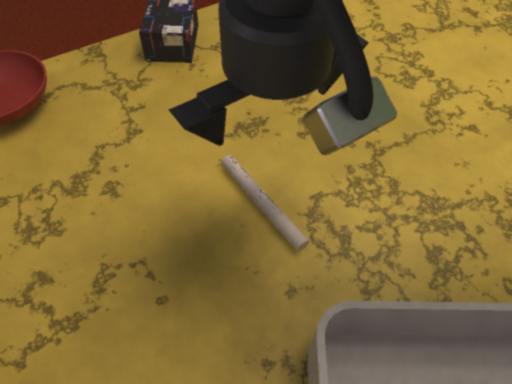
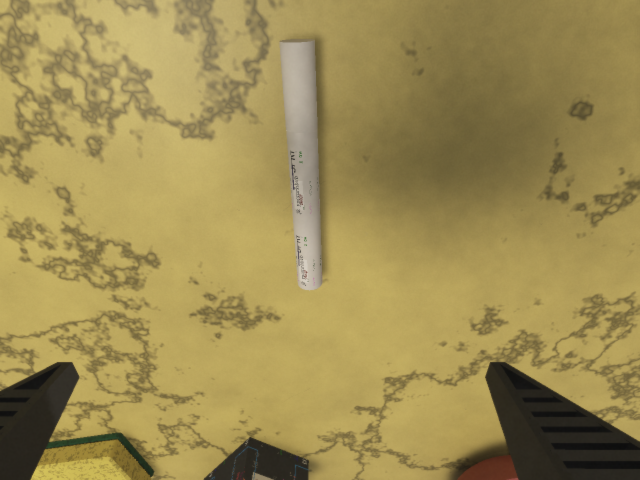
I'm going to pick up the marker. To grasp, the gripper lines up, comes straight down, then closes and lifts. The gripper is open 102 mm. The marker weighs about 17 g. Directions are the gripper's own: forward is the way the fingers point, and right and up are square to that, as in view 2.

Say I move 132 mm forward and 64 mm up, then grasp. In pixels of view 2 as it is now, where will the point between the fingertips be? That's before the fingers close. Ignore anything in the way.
[299, 33]

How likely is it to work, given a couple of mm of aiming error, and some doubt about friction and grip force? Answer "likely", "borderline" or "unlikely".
unlikely

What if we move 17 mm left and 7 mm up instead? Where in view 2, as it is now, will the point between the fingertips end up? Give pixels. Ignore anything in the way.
[208, 350]

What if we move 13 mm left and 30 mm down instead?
[240, 439]

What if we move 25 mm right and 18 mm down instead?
[375, 414]

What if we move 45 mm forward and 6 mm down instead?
[293, 276]

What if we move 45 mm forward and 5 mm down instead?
[293, 274]

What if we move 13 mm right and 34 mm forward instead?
[331, 282]

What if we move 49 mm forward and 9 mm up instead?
[292, 236]

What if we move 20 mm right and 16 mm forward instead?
[358, 324]
